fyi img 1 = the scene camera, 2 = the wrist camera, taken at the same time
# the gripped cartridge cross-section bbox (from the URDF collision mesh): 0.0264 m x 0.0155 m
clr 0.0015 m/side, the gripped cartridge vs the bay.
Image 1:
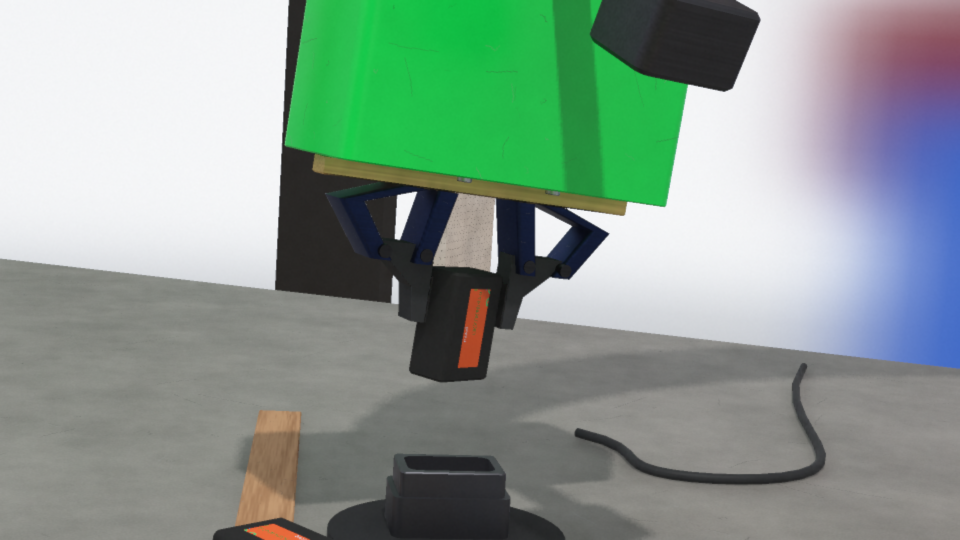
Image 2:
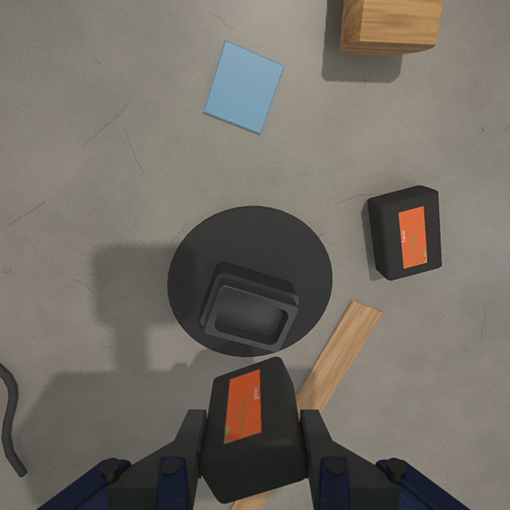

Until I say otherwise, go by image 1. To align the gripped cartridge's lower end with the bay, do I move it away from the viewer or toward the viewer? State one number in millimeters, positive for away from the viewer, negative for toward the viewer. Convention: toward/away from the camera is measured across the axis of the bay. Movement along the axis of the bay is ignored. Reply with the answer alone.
-8.1
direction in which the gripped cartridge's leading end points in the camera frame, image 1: [-0.16, 0.98, 0.10]
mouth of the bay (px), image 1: (449, 463)

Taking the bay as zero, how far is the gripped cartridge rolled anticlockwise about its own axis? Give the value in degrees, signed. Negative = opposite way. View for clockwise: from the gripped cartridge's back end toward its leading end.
43
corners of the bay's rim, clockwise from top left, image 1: (402, 455), (487, 457), (497, 471), (408, 469)
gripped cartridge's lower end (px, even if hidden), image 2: (253, 382)
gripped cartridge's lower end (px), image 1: (447, 376)

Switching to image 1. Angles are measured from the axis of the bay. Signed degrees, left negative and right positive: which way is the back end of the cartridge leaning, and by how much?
+6°

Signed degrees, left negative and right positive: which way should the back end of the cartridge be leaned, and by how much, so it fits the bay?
-6°
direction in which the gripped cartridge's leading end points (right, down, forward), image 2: [0.00, -0.32, 0.95]
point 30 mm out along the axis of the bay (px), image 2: (259, 366)

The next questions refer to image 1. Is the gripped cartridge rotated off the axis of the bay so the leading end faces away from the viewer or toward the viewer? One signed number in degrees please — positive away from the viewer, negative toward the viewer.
-1
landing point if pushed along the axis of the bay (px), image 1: (442, 457)
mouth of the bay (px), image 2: (251, 320)
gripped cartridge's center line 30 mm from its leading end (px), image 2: (253, 453)
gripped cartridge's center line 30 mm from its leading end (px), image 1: (461, 289)
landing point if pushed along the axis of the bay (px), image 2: (247, 337)

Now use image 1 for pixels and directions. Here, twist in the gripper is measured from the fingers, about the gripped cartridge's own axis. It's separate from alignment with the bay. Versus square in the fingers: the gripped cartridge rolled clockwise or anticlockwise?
anticlockwise

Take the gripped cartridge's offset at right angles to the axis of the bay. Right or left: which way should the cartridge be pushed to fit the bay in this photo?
It should be pushed to the right.

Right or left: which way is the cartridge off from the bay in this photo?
It's off to the left.
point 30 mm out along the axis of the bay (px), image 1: (454, 375)

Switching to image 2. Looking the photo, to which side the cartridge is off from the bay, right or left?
Left

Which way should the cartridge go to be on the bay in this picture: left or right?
right
